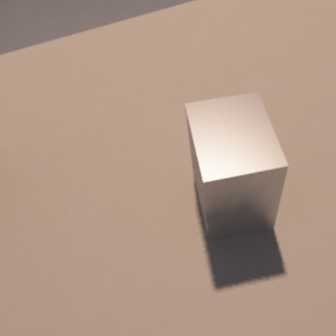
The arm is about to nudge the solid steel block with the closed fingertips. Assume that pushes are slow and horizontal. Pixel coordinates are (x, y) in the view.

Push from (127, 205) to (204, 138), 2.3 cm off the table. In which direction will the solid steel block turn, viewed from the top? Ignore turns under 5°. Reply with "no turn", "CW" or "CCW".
CW
